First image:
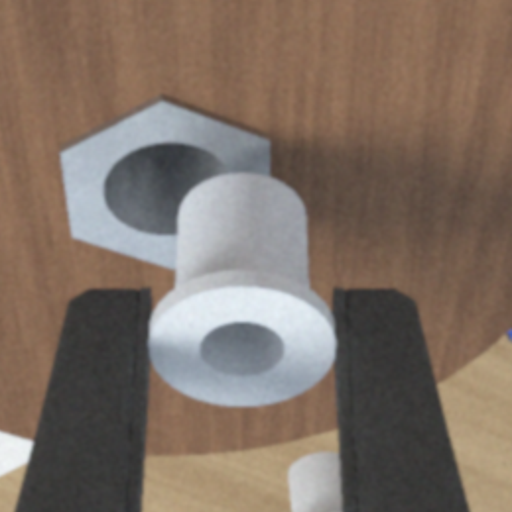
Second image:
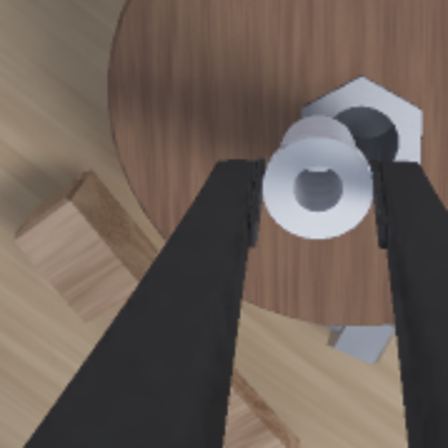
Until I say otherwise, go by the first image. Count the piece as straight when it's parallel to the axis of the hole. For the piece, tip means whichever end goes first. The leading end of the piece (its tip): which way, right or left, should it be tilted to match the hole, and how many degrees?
Left, 4°
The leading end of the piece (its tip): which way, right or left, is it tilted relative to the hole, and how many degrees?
Right, 4°
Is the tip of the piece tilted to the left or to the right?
The tip is tilted to the right.
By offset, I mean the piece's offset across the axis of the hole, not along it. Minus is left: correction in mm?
-7 mm
